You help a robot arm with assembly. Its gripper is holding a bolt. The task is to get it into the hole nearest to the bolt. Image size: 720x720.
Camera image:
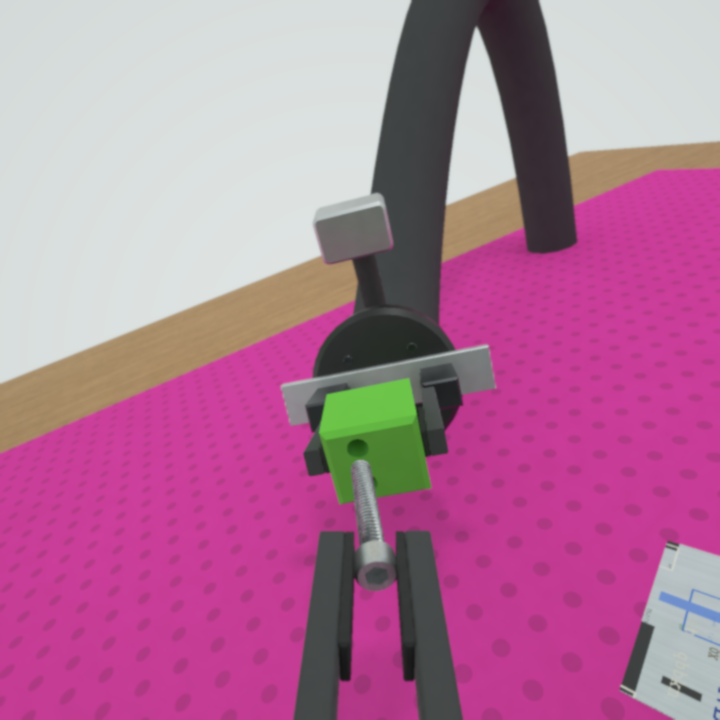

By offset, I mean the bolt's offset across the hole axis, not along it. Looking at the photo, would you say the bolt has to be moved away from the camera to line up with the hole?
Yes
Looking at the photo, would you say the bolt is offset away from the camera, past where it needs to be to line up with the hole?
No
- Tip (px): [360, 468]
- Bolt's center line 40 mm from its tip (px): [376, 573]
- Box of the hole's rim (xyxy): [346, 439, 368, 458]
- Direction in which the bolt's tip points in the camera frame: [-0.08, -0.34, 0.94]
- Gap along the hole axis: 12.5 mm
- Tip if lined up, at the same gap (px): [356, 471]
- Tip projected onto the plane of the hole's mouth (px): [361, 445]
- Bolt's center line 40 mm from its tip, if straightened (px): [357, 574]
